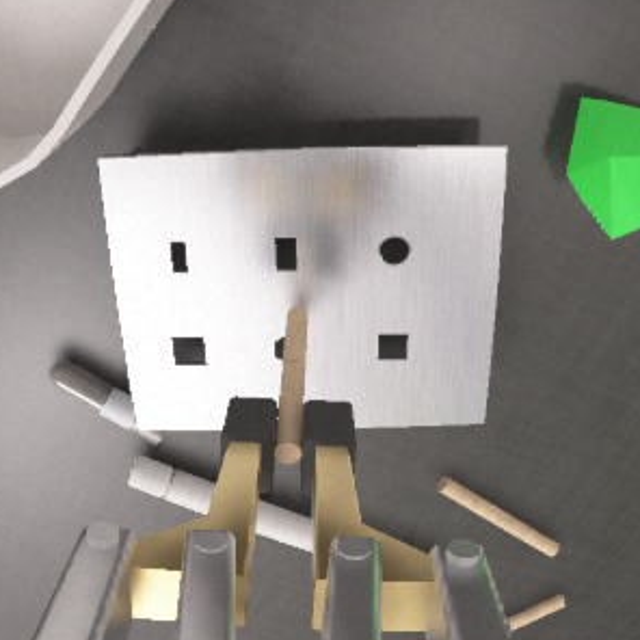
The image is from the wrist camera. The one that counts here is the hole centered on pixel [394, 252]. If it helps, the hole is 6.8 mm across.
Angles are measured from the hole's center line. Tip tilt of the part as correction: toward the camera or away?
As correction, the tip should be tilted 2° away from the camera.

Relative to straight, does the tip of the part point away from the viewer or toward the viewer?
toward

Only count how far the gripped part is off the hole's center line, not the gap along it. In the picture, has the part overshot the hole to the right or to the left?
It has overshot to the left.

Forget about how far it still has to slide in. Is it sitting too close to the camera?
No

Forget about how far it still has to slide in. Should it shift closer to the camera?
Yes

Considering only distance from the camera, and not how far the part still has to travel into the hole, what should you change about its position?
Move it closer to the camera
